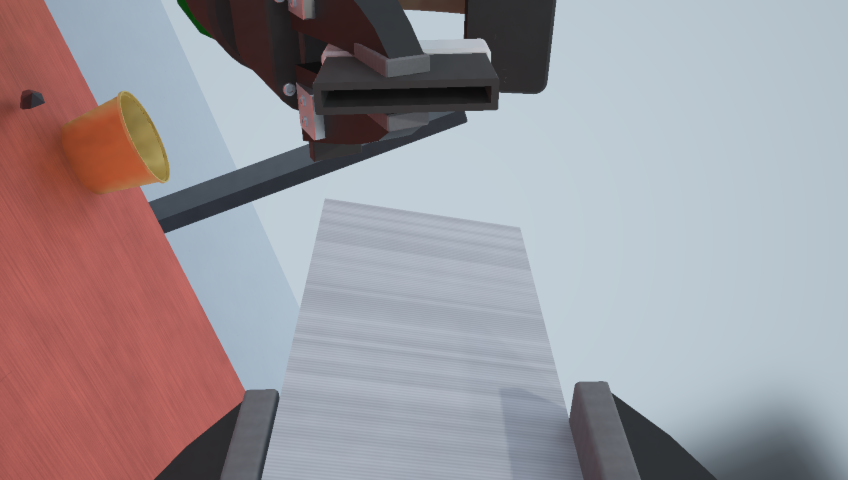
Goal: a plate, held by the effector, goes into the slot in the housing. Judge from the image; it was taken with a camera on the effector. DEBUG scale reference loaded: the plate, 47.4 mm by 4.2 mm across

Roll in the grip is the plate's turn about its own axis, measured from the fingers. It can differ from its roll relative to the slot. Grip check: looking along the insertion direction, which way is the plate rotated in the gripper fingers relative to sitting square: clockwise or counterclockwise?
Clockwise
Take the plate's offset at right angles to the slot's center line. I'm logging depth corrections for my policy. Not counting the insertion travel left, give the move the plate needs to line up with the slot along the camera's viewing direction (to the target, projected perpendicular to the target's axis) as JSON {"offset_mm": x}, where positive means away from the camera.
{"offset_mm": -18}
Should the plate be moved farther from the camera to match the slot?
No
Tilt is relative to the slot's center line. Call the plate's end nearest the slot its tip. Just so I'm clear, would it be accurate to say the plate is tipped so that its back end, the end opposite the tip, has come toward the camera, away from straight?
No
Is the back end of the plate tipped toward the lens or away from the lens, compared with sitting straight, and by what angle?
Away from the lens, 6°
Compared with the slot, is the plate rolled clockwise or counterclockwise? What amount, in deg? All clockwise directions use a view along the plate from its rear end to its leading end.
12 degrees clockwise
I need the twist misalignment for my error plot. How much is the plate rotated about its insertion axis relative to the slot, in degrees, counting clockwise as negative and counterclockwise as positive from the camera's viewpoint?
-12°
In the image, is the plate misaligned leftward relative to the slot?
No
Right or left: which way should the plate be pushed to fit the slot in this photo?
It should be pushed to the left.
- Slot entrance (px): [406, 96]
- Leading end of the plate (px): [422, 219]
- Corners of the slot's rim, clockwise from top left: [320, 90], [491, 86], [491, 103], [322, 107]
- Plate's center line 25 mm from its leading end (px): [424, 284]
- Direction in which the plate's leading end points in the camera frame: [-0.01, -0.56, 0.83]
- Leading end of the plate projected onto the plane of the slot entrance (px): [419, 157]
